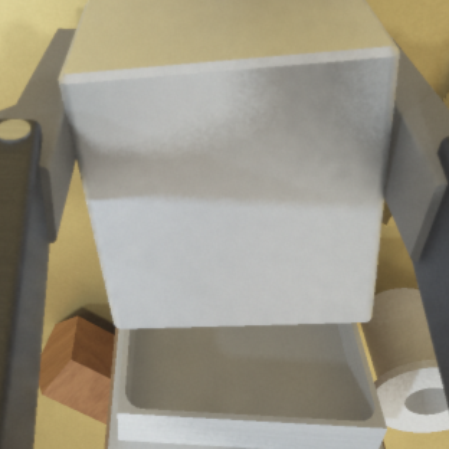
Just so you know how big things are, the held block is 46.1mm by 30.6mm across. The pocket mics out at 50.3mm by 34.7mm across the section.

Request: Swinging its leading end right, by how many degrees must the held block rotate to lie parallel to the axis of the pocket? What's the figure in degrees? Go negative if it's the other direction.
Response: -8

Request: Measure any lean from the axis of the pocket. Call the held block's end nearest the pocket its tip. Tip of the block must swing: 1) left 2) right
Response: 1

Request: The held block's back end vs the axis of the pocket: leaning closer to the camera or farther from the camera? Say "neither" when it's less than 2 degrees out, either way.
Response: neither

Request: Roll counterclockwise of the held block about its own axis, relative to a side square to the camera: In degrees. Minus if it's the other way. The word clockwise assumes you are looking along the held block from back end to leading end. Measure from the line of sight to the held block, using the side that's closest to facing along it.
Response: 1

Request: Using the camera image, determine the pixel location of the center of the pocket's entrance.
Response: (242, 337)

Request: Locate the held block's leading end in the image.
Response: (233, 265)

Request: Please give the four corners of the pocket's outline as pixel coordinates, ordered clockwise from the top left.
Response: (133, 271), (339, 280), (379, 422), (123, 407)

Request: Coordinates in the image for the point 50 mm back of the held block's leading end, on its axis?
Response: (218, 41)

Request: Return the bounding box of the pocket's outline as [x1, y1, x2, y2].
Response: [123, 271, 379, 422]

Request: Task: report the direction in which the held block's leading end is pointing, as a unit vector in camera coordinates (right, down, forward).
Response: [0.14, 0.85, 0.51]

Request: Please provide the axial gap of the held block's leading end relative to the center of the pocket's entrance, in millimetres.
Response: 23.5 mm

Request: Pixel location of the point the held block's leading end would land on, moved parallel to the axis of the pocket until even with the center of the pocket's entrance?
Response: (224, 337)

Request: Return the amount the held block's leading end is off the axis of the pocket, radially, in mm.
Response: 3.9 mm
